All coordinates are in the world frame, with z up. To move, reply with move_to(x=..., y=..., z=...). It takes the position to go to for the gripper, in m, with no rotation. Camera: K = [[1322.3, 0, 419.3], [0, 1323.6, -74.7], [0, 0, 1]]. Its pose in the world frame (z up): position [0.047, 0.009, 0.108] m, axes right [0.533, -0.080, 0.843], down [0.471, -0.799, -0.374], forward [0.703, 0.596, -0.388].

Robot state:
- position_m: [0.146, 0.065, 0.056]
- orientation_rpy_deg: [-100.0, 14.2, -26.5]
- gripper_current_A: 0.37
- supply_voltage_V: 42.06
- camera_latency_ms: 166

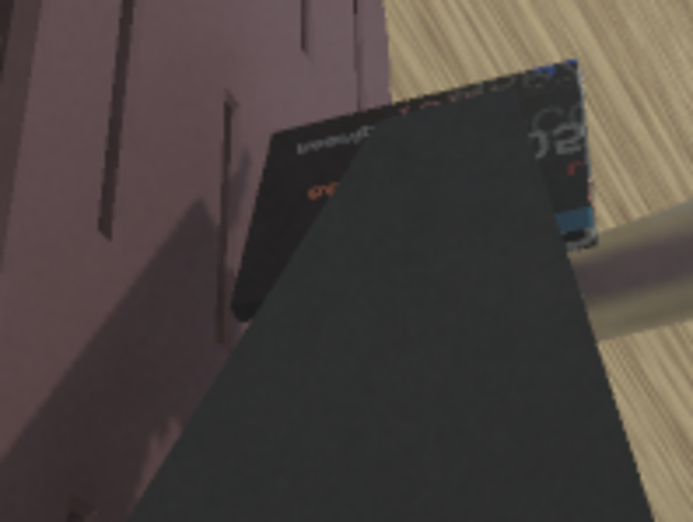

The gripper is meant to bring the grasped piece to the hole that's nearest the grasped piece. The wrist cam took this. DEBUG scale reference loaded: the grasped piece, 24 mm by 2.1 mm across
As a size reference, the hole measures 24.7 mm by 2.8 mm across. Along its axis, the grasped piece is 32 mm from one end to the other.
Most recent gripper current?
0.37 A
